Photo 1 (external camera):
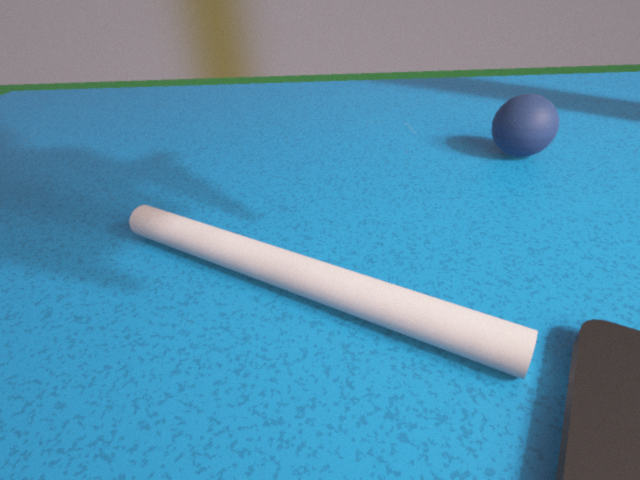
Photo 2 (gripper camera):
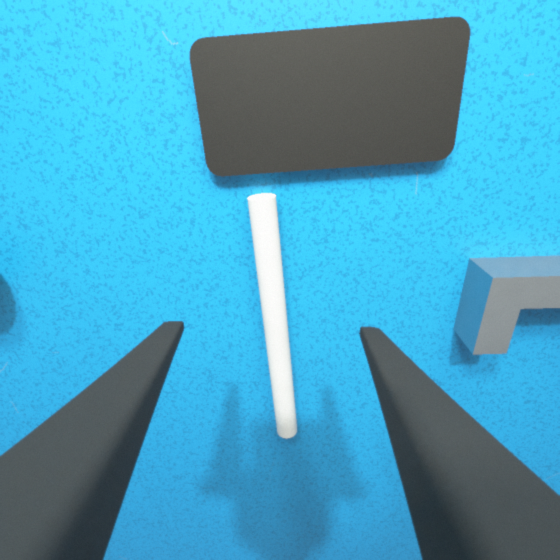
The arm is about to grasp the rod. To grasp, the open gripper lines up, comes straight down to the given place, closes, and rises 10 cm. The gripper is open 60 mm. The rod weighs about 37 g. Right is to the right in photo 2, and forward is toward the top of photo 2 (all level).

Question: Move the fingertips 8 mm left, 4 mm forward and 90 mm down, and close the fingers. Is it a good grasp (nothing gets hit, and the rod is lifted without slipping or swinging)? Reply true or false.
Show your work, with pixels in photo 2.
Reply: Open fingertips: [207, 229] and [313, 232]
Their height above the table: 23 mm
Way in: clear.
Between the pads: nothing. They close 7 mm short of it.
Answer: false

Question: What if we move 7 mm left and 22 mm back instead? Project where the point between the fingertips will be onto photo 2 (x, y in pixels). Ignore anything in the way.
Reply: [253, 378]

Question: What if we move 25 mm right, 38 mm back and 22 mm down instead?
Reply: [329, 371]
